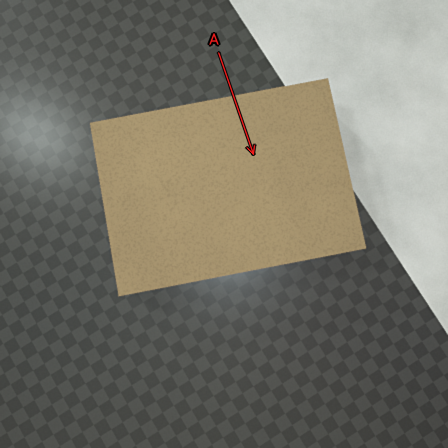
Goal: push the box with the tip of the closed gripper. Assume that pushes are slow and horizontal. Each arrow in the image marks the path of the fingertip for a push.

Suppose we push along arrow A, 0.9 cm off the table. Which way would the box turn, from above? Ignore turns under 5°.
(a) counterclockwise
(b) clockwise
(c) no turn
b
